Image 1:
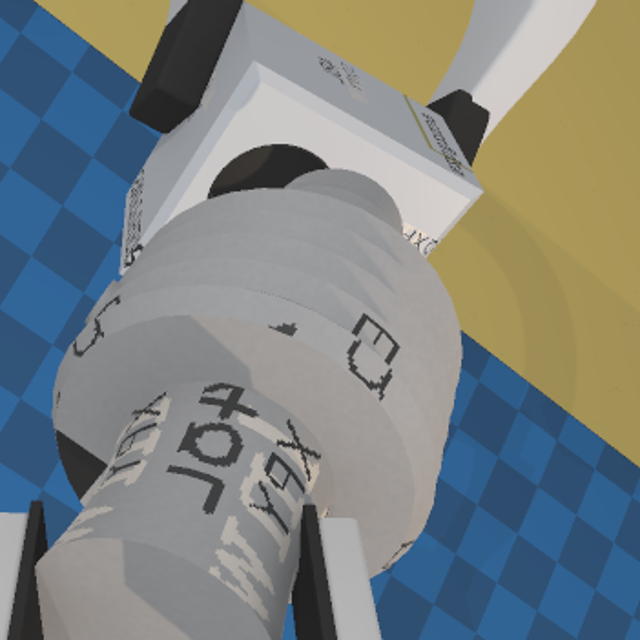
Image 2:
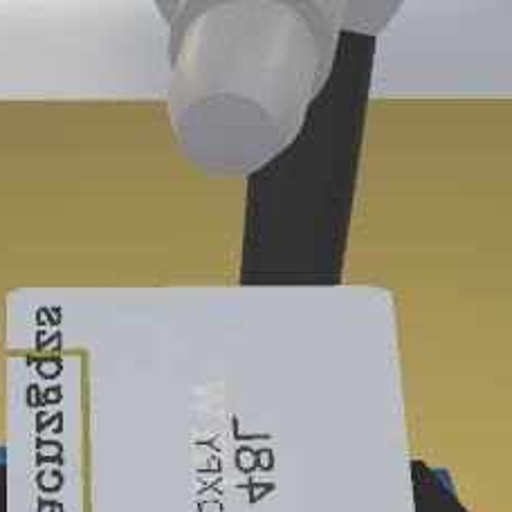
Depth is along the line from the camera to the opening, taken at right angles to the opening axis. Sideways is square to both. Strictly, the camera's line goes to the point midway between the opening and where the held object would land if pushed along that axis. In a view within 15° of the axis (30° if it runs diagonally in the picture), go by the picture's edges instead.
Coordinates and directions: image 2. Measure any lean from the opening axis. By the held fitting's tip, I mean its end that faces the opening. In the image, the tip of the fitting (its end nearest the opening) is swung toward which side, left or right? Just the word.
left
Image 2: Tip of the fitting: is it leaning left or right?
Left.
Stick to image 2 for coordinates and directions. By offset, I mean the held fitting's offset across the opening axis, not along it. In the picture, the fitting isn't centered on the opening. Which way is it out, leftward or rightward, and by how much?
Rightward, 1.9 mm
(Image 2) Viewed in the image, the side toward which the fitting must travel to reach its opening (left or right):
Left
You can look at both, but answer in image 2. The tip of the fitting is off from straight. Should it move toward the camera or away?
away
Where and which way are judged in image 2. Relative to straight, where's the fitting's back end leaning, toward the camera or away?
It's leaning away from the camera.
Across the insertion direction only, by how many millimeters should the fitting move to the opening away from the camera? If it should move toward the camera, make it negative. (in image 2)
+13.4 mm
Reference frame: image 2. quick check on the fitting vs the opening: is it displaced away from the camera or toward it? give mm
toward the camera, 13.4 mm
